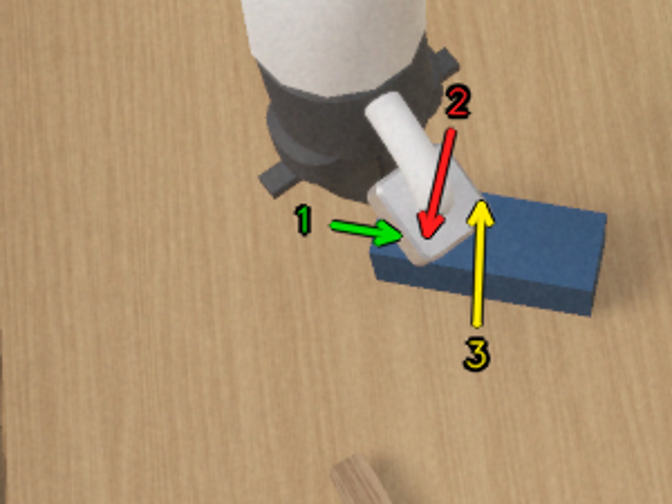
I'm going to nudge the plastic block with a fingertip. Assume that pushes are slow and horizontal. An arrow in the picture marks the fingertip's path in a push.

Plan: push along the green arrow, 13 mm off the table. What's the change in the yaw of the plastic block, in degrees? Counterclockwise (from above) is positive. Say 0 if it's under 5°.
0
